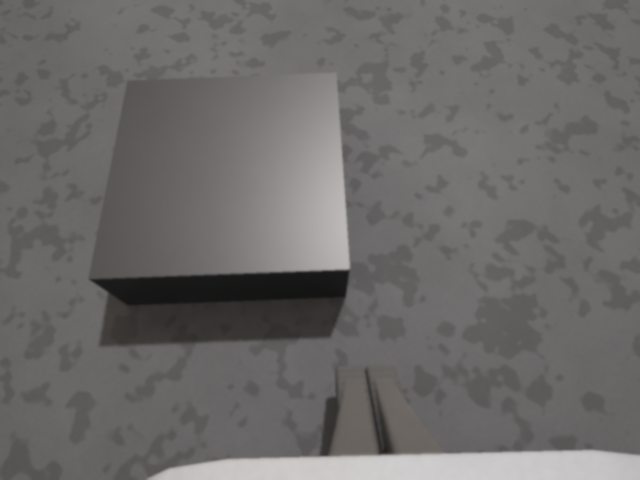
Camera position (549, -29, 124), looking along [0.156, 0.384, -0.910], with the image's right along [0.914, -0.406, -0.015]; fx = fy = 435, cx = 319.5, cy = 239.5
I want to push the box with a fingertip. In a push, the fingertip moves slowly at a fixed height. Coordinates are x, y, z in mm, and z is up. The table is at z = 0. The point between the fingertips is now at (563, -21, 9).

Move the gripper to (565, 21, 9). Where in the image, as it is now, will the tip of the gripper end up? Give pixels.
(307, 242)

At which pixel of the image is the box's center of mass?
(234, 186)

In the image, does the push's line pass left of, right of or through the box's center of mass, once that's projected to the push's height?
Right of it

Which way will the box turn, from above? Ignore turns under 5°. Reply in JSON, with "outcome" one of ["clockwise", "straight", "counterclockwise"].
{"outcome": "counterclockwise"}
